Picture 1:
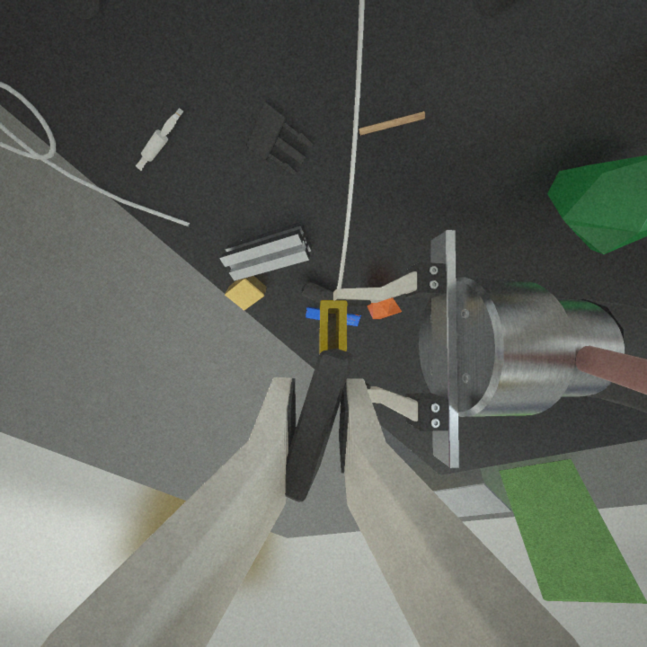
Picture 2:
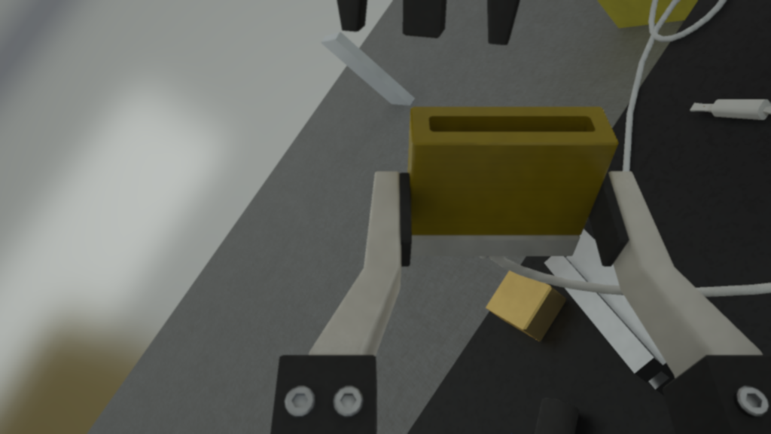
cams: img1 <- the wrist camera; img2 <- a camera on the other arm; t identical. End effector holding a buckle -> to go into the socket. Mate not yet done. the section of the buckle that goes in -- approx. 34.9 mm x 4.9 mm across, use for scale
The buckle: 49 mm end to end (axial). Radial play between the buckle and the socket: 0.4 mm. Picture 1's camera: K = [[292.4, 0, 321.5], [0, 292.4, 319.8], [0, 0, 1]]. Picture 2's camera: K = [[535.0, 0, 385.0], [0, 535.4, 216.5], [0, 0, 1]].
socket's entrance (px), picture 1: (333, 343)
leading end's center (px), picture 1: (337, 392)
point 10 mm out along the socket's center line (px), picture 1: (334, 344)
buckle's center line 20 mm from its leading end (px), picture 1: (329, 402)
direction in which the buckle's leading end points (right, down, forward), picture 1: [0.18, 0.07, 0.98]
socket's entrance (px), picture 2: (511, 123)
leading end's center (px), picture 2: (423, 33)
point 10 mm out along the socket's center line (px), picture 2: (519, 84)
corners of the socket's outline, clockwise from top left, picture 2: (428, 115), (589, 115), (596, 131), (429, 131)
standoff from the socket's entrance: 21.5 mm
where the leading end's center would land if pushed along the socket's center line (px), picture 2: (418, 126)
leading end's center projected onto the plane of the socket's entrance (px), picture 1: (334, 385)
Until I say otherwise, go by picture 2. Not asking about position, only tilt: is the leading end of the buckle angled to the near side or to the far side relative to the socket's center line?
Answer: near side
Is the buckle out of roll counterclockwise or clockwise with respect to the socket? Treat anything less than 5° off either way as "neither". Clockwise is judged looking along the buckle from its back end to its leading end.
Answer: clockwise
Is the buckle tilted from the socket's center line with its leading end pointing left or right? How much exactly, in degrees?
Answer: 2° right
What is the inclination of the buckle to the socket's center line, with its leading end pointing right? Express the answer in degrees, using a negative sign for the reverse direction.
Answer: 2
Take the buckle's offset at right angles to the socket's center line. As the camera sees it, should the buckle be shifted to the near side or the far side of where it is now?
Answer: the far side
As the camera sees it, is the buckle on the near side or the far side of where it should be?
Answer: the near side
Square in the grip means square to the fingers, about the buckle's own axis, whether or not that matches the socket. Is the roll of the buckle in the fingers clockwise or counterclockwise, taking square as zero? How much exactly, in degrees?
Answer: 17° clockwise
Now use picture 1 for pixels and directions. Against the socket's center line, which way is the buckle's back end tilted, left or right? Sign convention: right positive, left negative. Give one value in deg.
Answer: -11
